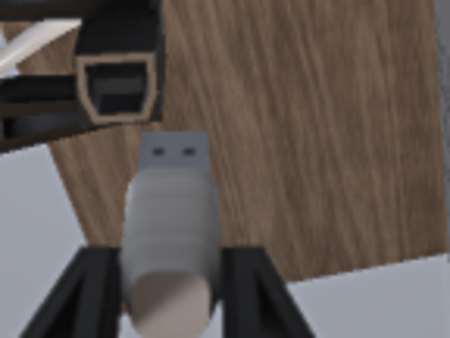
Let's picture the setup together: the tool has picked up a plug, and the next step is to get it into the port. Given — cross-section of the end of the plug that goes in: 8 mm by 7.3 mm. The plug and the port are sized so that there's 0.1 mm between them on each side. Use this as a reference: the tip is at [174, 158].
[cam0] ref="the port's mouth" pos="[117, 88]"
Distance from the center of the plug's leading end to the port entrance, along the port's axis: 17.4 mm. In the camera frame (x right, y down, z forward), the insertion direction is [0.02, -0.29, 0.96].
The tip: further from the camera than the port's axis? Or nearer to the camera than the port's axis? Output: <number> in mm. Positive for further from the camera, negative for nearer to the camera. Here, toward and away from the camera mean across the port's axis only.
+0.9

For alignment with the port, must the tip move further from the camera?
no

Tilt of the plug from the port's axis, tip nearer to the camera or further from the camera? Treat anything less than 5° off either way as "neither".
neither

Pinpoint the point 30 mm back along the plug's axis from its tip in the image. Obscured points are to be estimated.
[170, 294]

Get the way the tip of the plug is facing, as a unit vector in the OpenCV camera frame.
[0.01, -0.29, 0.96]

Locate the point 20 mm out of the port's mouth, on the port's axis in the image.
[107, 155]

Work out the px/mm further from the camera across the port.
7.0

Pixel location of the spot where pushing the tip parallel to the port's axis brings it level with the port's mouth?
[177, 100]

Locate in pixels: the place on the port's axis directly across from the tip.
[109, 145]
